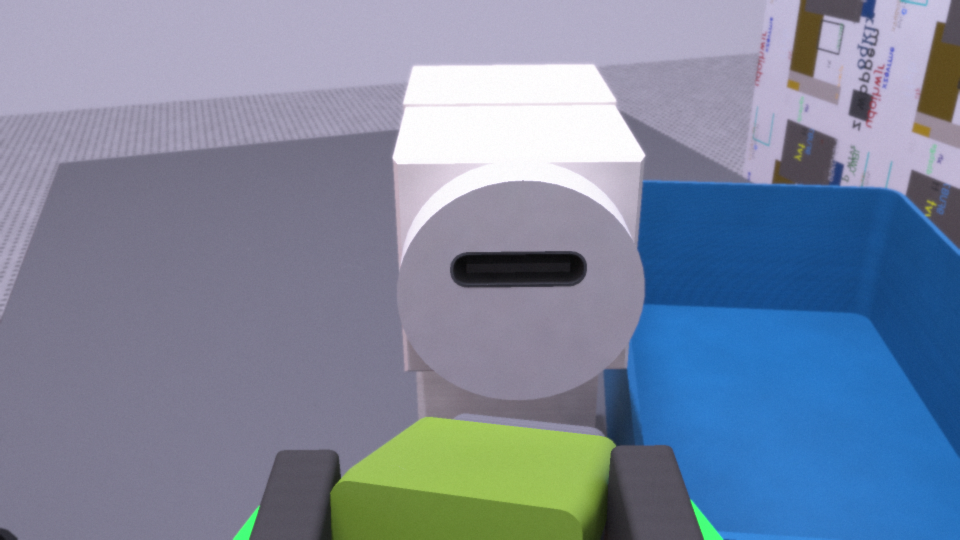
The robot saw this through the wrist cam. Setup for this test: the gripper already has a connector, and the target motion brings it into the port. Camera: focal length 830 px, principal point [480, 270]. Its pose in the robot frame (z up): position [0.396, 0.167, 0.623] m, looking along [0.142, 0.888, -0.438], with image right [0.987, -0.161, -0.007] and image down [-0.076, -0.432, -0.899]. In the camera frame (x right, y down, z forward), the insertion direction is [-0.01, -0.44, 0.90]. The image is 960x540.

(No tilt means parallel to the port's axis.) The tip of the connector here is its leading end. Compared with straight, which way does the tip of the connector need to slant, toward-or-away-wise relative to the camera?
Toward the camera
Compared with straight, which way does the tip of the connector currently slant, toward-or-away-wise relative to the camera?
Away from the camera
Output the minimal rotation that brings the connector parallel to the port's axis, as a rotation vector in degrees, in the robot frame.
[22, -3, 16]
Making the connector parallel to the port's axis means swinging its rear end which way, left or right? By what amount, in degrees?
Right, 13.1 degrees
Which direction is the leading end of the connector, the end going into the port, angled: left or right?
right
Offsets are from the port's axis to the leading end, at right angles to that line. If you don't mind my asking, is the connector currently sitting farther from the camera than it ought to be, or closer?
farther
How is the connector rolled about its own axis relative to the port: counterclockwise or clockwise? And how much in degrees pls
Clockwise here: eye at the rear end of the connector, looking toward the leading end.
0.0 degrees
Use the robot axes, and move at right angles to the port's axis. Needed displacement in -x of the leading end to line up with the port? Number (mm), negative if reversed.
-0.8
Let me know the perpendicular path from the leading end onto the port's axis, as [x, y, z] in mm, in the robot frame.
[0.8, -0.1, 11.4]
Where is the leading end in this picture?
[527, 439]
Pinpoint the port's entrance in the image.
[518, 269]
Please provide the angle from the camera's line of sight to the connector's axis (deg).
19.1 degrees
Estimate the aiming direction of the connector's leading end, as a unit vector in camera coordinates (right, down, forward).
[0.26, -0.06, 0.96]
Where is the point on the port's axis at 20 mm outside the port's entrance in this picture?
[524, 313]
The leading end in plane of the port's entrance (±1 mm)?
No
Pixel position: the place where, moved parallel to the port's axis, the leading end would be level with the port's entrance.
[514, 315]
